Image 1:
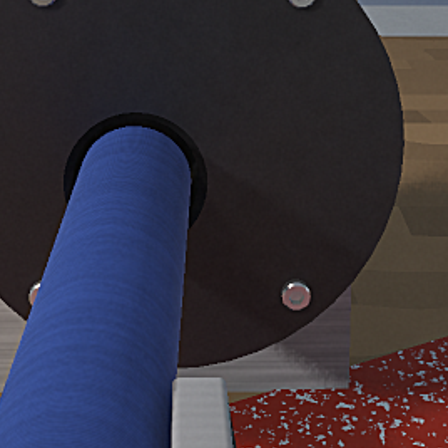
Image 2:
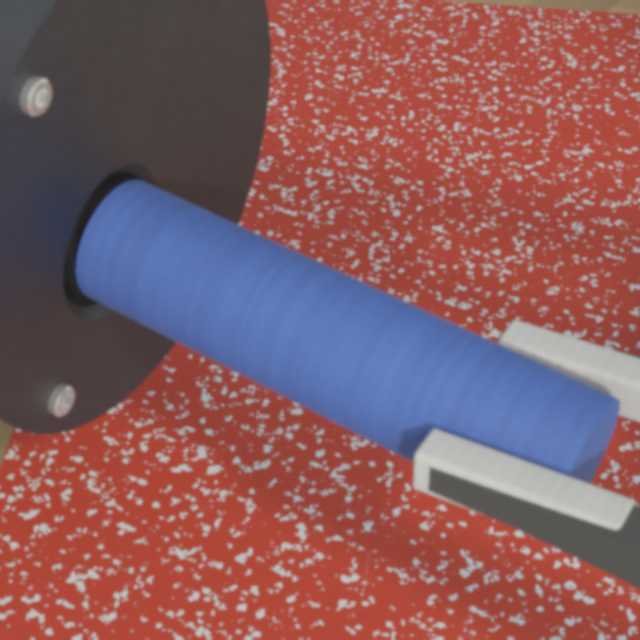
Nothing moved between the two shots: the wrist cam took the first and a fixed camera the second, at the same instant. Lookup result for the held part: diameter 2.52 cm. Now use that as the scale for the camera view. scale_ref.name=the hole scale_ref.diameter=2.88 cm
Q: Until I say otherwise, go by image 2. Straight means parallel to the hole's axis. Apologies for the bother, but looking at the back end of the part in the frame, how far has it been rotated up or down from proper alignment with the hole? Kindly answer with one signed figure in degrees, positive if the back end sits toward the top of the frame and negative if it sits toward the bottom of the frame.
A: -4°
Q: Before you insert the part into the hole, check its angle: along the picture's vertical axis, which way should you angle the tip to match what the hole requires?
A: Down
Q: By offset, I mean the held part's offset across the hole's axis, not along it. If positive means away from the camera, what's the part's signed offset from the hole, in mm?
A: -0.7 mm
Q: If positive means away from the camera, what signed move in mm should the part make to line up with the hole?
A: +0.7 mm
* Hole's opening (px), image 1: [135, 183]
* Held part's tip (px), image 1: [135, 180]
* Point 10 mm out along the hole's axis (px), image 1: [133, 202]
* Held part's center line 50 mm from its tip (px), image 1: [108, 310]
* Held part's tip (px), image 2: [116, 239]
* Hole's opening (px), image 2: [113, 242]
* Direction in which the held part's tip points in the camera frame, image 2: [-0.81, -0.40, 0.42]
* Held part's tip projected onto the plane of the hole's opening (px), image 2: [112, 238]
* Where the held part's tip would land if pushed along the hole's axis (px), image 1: [135, 178]
